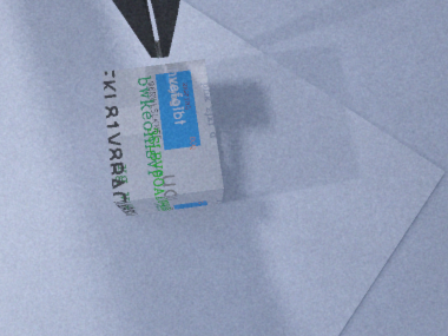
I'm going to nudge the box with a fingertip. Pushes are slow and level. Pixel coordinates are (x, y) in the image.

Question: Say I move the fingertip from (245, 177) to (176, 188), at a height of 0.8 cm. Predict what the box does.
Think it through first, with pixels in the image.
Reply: In the image, it goes mostly left.
The center of mass is at (164, 140). Projected to the push's height, it's at (166, 148).
The push's line passes below the center of mass.
Pushing left, below the center of mass, turns it clockwise.
Answer: It slides, and turns clockwise by about 35° (seen from above).
